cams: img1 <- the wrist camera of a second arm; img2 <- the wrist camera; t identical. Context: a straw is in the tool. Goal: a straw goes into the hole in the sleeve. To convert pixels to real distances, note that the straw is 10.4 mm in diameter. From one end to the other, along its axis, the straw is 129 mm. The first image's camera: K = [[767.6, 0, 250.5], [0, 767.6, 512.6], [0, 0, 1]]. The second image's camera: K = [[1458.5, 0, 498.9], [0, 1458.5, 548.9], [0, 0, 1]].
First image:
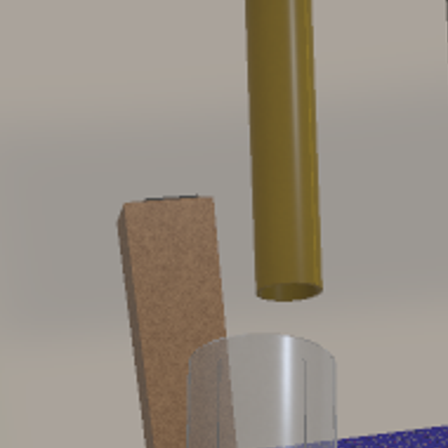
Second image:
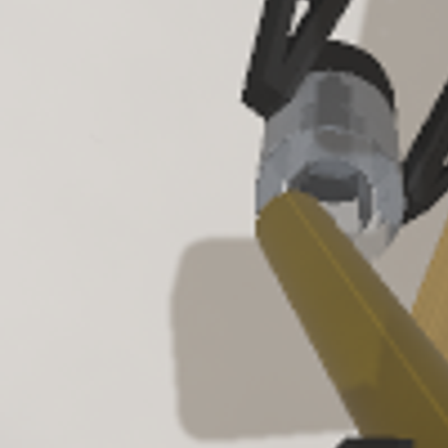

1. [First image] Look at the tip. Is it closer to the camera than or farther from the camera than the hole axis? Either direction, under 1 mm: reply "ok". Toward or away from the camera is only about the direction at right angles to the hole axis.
Farther
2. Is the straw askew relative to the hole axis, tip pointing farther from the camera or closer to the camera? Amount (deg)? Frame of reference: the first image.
13° farther
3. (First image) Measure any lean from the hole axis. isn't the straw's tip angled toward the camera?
no
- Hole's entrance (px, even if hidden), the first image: (261, 364)
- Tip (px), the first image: (289, 292)
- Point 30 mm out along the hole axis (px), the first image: (262, 185)
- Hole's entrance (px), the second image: (330, 202)
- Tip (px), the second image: (293, 229)
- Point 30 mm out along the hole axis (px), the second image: (328, 281)
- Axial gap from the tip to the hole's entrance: 13 mm
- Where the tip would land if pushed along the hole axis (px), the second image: (296, 197)
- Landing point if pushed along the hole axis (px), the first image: (289, 371)
